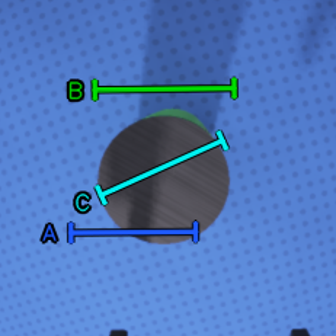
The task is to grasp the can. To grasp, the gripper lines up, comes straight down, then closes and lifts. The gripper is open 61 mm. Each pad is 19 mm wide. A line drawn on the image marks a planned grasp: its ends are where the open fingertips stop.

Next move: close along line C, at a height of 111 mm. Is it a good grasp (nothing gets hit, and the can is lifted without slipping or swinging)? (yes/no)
yes
